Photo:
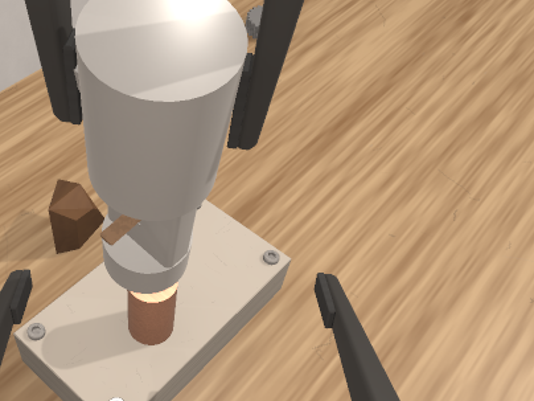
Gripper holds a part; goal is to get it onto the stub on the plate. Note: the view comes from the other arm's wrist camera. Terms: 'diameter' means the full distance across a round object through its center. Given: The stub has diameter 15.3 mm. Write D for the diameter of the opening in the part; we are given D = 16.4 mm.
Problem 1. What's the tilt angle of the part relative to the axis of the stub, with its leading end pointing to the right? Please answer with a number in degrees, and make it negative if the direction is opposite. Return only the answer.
-1
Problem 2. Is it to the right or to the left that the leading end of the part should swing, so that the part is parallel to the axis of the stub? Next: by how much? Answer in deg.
Right, 1°
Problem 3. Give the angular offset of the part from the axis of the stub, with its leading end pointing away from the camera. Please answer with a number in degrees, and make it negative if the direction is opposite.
10
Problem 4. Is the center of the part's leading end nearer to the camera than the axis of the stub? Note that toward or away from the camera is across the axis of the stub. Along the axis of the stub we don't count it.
Yes
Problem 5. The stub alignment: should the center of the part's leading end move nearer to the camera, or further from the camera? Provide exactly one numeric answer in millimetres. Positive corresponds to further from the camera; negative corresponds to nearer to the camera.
7.9
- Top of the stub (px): (152, 280)
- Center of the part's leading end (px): (145, 255)
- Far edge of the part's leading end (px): (147, 218)
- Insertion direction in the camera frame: [-0.04, 0.59, 0.80]
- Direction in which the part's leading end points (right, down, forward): [-0.06, 0.44, 0.89]
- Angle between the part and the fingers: 11°
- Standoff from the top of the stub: 23.5 mm
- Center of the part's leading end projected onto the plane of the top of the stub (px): (144, 303)
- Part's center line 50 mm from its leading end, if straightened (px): (149, 99)
